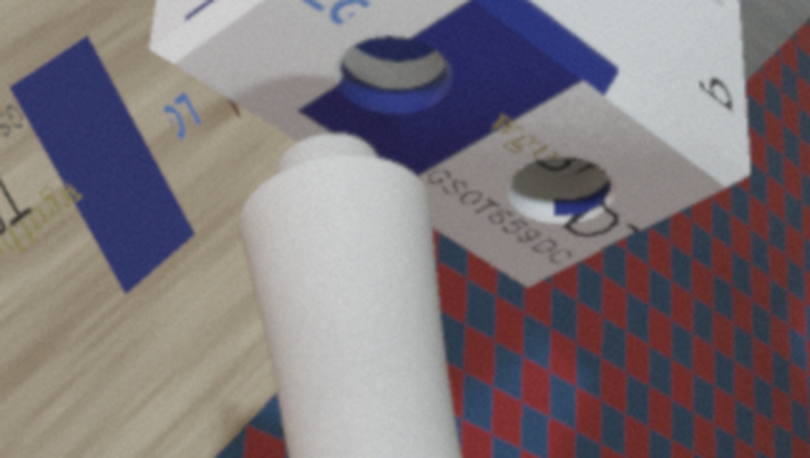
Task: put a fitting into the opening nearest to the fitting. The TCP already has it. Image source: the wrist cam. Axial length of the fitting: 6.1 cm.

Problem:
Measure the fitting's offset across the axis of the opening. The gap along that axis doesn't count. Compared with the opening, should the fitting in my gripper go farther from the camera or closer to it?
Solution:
It should go closer to the camera.
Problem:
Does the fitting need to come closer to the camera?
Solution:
Yes.
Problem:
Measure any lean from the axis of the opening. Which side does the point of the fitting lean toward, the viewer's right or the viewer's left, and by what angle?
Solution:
The viewer's left, 11°
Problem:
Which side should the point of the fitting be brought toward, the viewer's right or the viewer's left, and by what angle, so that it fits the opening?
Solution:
The viewer's right, 11°
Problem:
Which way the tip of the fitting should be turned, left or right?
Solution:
It should be turned to the right.
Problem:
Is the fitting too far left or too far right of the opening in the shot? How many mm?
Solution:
Left, 5.5 mm
